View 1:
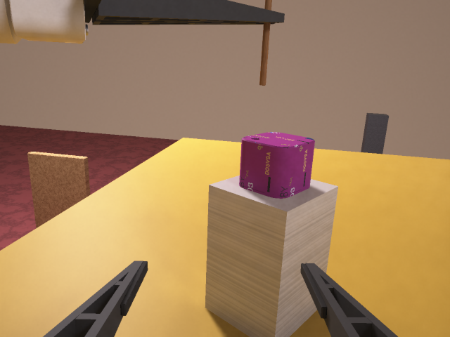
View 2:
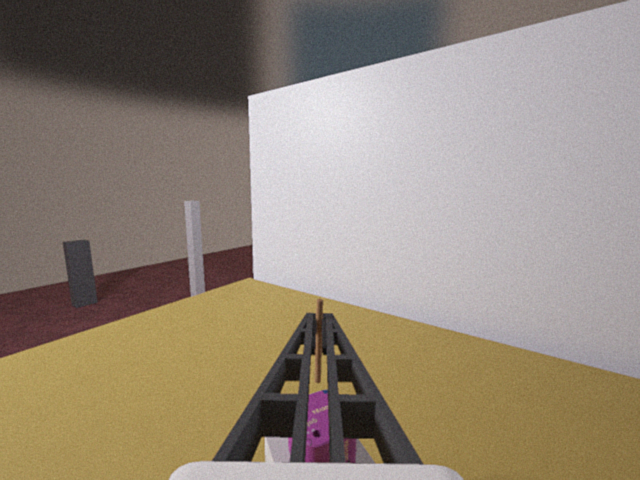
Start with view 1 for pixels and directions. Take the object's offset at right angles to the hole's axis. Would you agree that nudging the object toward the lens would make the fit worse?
No
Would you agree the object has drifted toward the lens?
No
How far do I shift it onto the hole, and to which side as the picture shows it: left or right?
2 mm to the left
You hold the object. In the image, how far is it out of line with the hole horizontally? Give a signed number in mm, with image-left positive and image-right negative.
-2 mm
